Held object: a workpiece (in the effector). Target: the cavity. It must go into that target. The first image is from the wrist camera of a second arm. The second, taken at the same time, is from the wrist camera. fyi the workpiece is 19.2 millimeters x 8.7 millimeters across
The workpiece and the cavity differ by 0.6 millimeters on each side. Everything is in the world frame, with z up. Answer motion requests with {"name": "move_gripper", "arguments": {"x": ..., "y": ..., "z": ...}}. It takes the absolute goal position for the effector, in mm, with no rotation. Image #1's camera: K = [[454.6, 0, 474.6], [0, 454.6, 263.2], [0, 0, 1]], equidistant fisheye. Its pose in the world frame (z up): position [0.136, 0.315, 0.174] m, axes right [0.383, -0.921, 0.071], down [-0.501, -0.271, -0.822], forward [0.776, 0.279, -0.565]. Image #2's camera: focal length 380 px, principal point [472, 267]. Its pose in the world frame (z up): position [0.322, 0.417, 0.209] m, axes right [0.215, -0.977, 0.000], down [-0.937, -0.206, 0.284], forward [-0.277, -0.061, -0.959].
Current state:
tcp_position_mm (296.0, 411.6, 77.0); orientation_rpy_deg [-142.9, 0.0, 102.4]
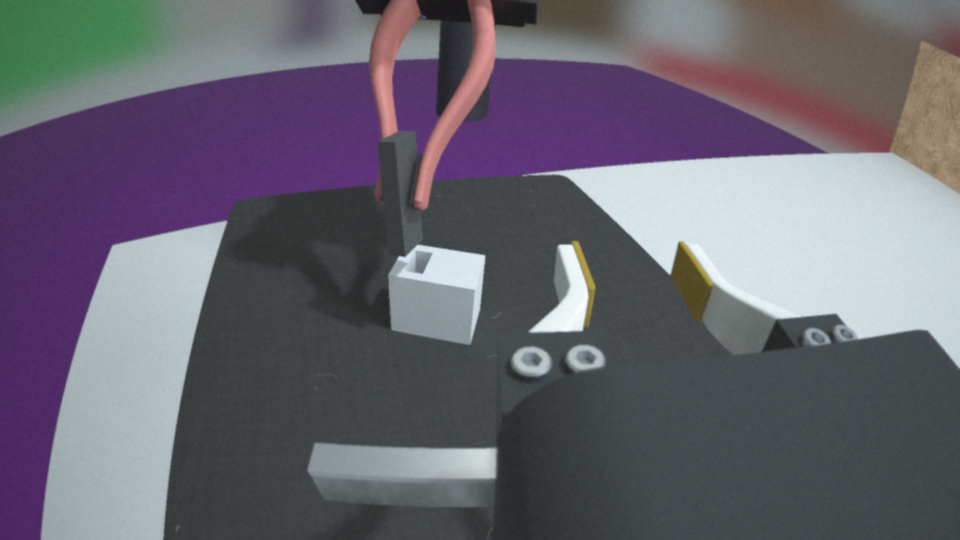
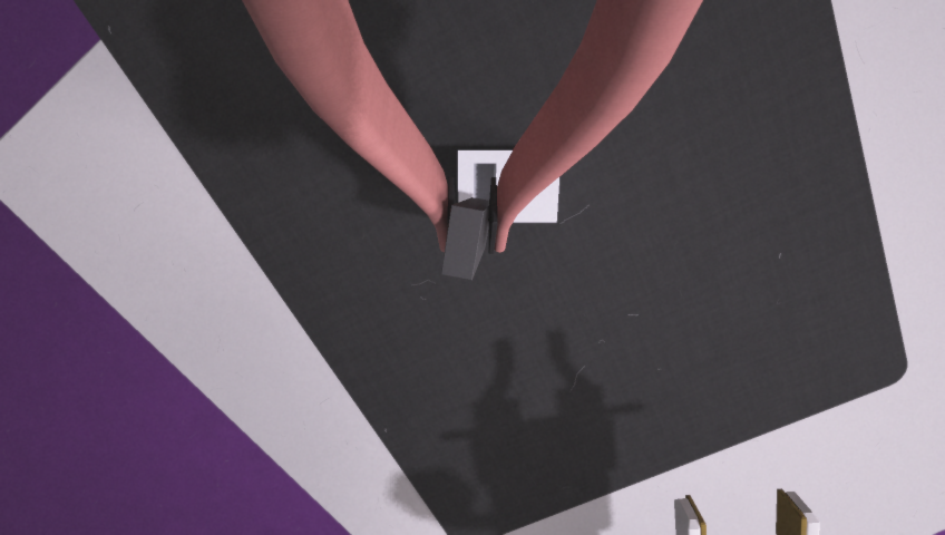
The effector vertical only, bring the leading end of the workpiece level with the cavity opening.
{"name": "move_gripper", "arguments": {"x": 296.0, "y": 411.6, "z": 60.6}}
